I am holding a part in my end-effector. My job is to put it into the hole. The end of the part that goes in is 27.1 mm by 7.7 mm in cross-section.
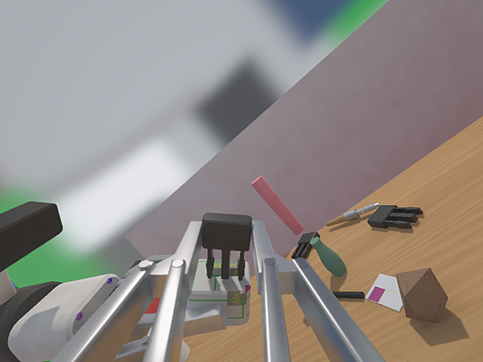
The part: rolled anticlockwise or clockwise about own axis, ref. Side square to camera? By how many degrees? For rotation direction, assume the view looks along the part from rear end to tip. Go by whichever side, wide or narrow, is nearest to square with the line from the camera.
5° clockwise

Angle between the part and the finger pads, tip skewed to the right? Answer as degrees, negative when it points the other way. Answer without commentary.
-3

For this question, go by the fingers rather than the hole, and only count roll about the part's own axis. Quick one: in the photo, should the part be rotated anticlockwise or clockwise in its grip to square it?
It should be rotated anticlockwise in its grip.

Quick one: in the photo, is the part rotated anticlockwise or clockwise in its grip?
It's rotated clockwise in its grip.

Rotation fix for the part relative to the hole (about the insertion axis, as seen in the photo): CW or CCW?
CCW

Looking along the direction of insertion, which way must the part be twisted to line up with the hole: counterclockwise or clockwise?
counterclockwise

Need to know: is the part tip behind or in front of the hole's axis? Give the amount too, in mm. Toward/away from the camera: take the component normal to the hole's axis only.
4.8 mm in front

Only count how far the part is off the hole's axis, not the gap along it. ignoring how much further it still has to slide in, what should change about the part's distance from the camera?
make it farther

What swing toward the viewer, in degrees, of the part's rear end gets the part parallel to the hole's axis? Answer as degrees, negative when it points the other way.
-6

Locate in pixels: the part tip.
(225, 275)

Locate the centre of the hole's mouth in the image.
(225, 272)

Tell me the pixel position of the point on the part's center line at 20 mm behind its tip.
(226, 253)

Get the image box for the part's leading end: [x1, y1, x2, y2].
[207, 270, 242, 281]

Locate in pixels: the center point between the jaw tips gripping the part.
(227, 229)

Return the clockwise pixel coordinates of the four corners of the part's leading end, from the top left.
(209, 270), (242, 272), (242, 281), (207, 278)

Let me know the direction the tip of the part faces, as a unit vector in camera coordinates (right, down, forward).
[-0.06, 0.92, 0.39]

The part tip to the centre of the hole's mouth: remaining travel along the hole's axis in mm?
1.4 mm

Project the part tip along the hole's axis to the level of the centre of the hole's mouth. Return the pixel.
(225, 277)
